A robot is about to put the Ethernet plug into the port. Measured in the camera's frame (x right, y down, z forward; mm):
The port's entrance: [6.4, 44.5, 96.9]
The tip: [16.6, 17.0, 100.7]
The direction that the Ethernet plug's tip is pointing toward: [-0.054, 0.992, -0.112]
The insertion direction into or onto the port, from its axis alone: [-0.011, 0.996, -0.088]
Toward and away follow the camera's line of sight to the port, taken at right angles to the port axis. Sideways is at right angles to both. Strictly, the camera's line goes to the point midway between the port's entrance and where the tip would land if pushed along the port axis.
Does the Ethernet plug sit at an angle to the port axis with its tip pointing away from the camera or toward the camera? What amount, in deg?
1.6 degrees toward
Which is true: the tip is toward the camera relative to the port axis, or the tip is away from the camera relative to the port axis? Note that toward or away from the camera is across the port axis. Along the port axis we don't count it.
Away
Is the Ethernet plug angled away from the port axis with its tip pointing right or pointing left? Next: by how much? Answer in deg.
2.3 degrees left
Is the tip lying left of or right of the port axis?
Right
